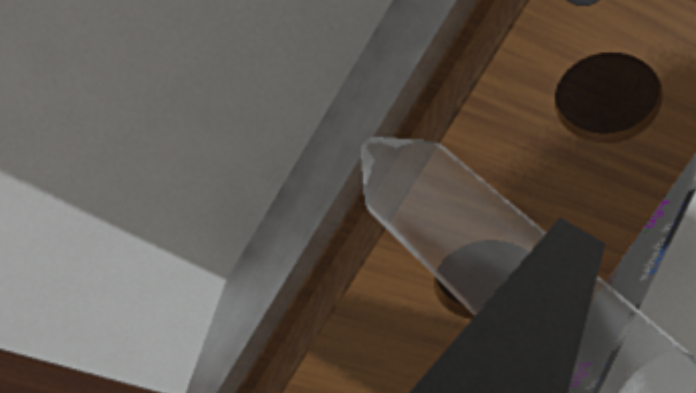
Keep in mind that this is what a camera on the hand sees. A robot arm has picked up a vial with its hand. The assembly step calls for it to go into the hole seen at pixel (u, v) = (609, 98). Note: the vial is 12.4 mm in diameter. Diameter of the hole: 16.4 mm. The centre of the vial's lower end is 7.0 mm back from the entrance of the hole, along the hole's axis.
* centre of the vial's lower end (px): (371, 146)
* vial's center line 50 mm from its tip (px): (576, 332)
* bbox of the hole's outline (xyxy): [554, 52, 662, 143]
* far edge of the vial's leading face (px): (372, 156)
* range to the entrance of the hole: 17.2 cm
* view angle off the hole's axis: 30°
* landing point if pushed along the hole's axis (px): (377, 121)
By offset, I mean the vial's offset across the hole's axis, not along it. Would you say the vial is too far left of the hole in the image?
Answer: Yes
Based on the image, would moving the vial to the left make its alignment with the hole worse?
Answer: Yes
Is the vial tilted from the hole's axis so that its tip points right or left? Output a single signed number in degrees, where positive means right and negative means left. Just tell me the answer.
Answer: -31
